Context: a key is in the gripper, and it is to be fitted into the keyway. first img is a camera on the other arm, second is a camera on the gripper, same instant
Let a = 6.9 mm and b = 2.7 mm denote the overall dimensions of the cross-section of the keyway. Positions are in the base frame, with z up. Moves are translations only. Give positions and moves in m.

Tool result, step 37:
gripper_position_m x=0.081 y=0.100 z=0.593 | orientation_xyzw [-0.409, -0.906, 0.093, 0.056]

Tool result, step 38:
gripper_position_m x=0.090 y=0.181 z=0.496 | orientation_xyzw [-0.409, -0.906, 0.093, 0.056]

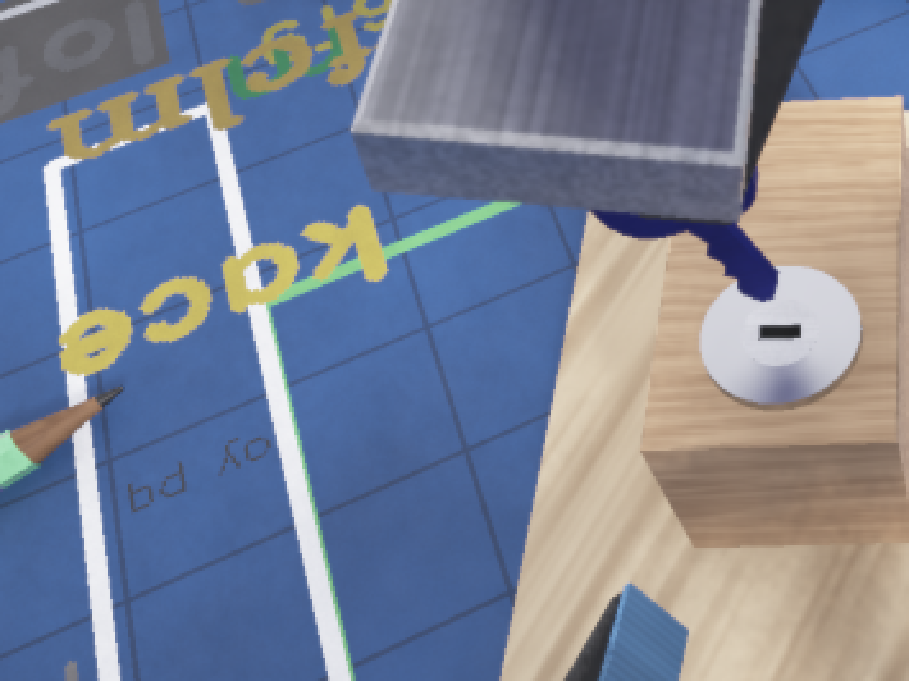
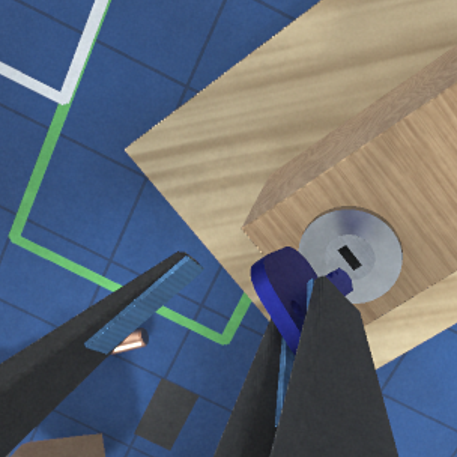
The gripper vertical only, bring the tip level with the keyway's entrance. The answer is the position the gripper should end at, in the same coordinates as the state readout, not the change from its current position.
x=0.090 y=0.181 z=0.485

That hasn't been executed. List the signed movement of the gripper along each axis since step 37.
x=0.009 y=0.081 z=-0.097

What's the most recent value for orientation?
[-0.409, -0.906, 0.093, 0.056]
